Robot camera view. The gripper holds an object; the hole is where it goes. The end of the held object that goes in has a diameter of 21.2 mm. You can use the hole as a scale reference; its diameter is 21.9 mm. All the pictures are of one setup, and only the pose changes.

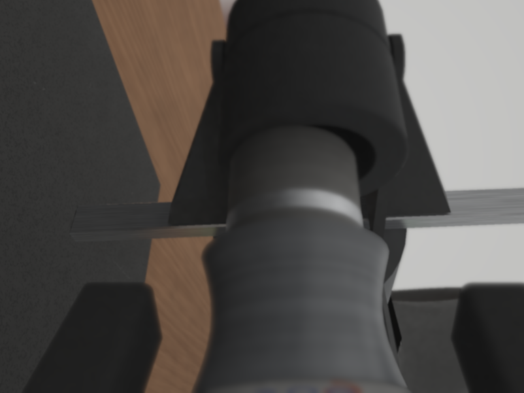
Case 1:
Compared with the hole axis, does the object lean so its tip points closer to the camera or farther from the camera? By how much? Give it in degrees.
farther, 1 degree

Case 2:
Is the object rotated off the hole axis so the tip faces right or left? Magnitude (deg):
0 degrees

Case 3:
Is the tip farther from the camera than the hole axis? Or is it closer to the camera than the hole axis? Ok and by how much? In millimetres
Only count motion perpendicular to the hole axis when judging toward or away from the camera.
closer, 1.0 mm
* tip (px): [293, 161]
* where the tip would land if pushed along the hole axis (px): [293, 160]
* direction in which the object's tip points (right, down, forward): [-0.04, -0.83, 0.56]

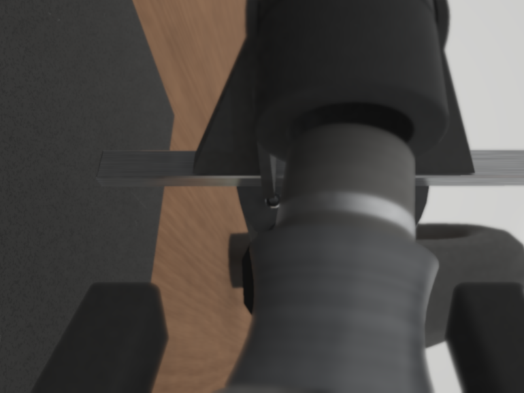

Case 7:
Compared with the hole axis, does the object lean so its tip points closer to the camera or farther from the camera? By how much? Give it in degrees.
farther, 6 degrees

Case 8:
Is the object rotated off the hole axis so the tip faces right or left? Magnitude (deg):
right, 6 degrees

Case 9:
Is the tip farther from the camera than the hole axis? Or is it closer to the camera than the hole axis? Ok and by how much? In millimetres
farther, 0.2 mm
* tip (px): [350, 157]
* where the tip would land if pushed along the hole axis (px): [349, 135]
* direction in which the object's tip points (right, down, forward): [0.11, -0.87, 0.49]

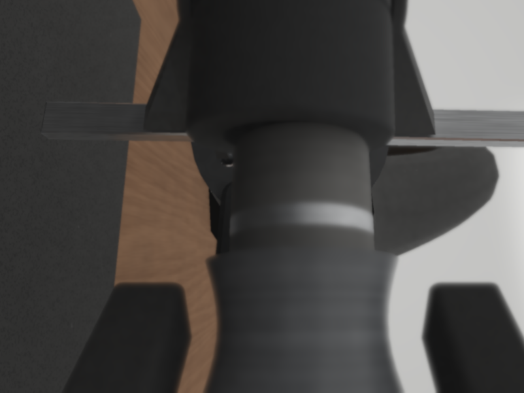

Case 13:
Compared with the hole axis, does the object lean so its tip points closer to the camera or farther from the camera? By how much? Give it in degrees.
farther, 8 degrees

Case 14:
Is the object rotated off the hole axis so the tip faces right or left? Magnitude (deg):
left, 1 degree

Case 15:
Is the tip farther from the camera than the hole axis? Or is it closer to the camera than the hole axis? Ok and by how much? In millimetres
closer, 0.5 mm
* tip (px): [301, 147]
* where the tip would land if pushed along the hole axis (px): [301, 138]
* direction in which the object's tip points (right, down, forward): [-0.01, -0.94, 0.33]

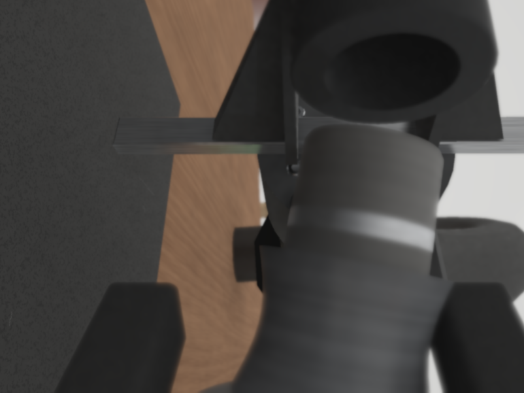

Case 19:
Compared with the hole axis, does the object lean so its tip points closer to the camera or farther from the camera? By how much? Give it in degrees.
closer, 9 degrees

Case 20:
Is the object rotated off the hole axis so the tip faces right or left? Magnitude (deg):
right, 13 degrees

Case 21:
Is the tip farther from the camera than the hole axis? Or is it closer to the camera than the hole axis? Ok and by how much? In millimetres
farther, 0.2 mm
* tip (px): [373, 146]
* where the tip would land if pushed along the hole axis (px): [369, 79]
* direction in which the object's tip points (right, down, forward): [0.19, -0.96, 0.22]

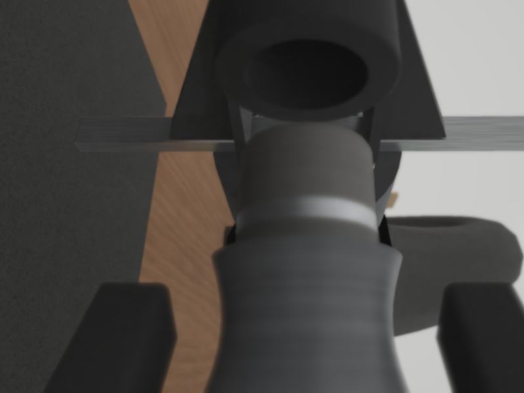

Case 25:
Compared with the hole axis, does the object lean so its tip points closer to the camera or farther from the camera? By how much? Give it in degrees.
0 degrees

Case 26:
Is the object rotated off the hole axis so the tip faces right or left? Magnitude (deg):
0 degrees

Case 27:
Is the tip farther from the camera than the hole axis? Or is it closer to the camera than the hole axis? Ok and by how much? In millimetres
0.0 mm
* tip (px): [306, 151]
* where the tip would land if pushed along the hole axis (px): [306, 78]
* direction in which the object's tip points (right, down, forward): [0.00, -0.91, 0.42]

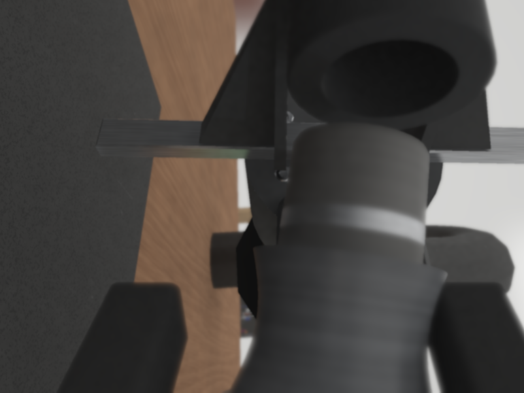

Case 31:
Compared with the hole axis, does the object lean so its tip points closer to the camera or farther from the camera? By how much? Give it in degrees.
closer, 7 degrees

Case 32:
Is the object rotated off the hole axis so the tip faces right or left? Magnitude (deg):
right, 9 degrees

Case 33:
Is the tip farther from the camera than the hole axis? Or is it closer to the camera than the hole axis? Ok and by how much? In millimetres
farther, 2.0 mm
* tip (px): [360, 147]
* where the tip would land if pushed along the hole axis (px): [357, 92]
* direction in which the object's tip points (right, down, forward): [0.14, -0.95, 0.29]

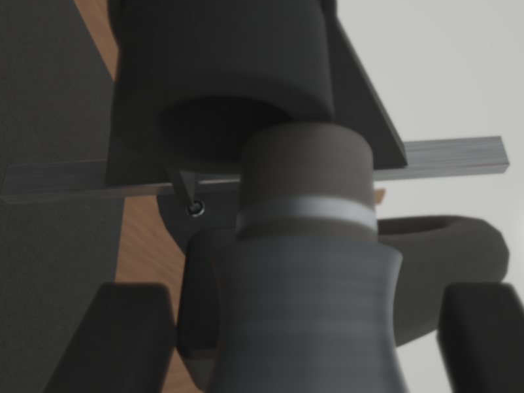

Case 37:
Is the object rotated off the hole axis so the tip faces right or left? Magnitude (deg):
right, 4 degrees

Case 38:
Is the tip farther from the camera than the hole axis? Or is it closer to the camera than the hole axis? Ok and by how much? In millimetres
farther, 5.8 mm
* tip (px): [306, 151]
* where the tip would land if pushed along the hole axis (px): [306, 147]
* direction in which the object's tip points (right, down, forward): [0.00, -0.91, 0.42]

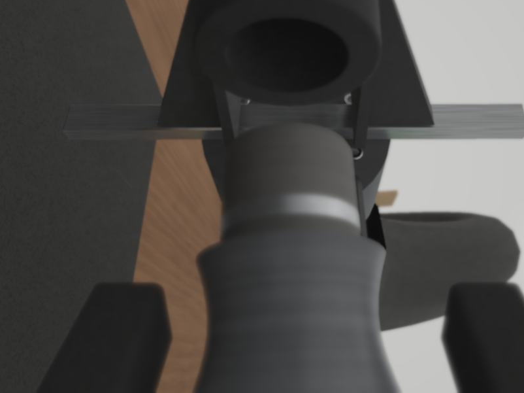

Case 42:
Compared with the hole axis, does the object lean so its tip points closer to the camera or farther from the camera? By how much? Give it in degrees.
farther, 3 degrees

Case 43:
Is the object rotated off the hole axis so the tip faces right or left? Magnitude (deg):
left, 2 degrees

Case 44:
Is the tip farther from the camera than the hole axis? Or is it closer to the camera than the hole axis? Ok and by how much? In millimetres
farther, 2.3 mm
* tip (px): [288, 154]
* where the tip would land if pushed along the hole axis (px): [289, 67]
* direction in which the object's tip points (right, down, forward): [-0.05, -0.89, 0.45]
